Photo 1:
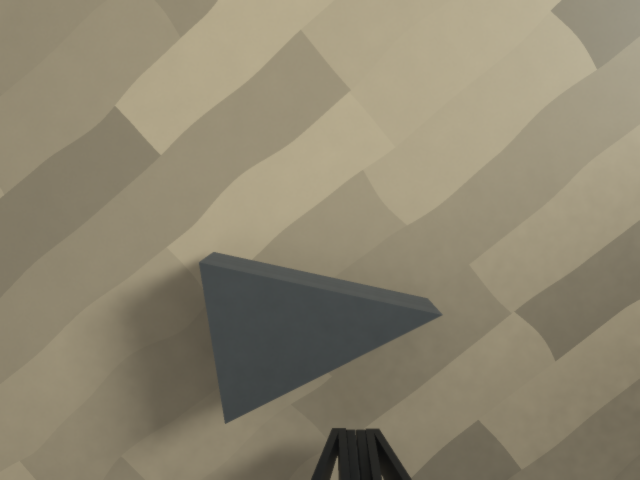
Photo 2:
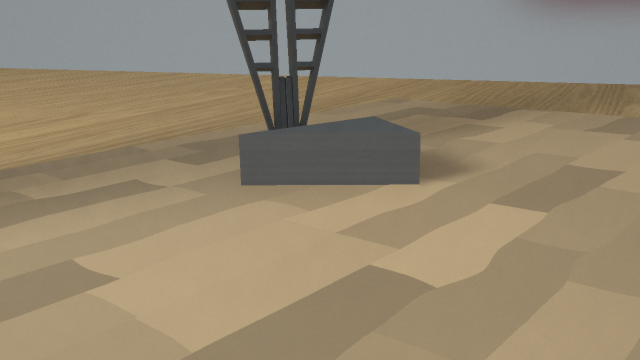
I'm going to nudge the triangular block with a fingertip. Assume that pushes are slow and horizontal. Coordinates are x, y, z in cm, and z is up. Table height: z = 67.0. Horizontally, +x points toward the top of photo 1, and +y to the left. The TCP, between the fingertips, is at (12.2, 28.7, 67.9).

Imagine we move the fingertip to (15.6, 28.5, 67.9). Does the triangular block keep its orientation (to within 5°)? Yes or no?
No
